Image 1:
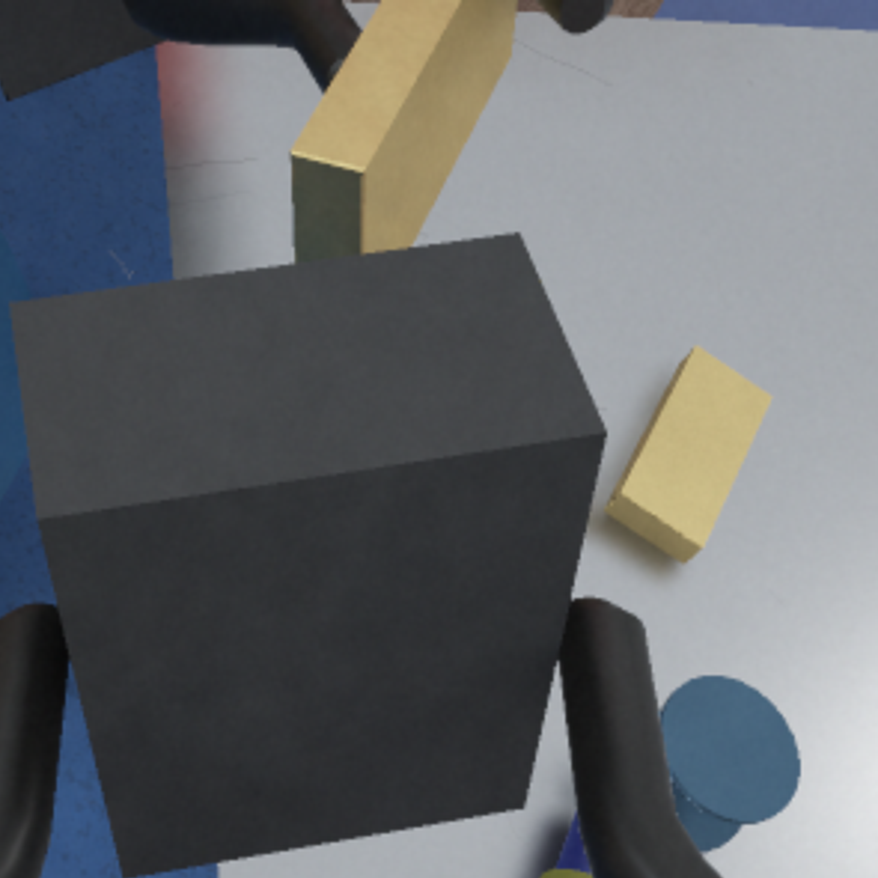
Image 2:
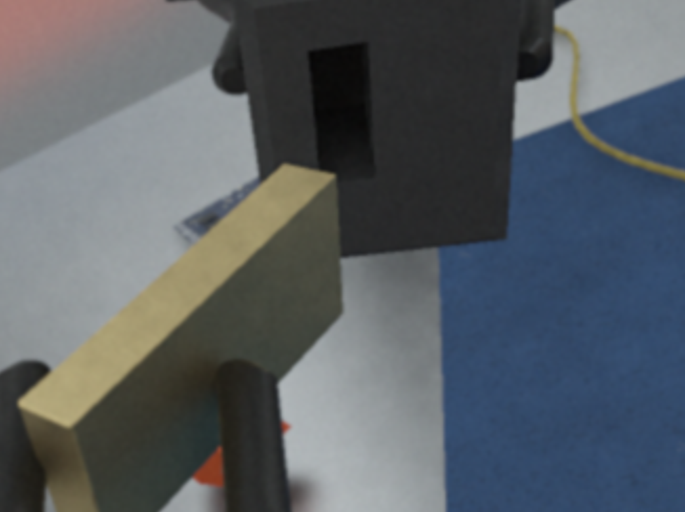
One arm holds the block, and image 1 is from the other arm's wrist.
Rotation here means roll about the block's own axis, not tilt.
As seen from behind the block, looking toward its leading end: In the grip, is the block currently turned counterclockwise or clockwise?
Counterclockwise
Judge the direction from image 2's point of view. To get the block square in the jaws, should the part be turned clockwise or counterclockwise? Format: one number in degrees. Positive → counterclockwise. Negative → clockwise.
-13
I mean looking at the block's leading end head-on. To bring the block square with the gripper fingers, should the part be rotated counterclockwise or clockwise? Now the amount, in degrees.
13° counterclockwise
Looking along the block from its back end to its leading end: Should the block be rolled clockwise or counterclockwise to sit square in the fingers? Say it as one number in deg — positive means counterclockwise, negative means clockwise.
-13
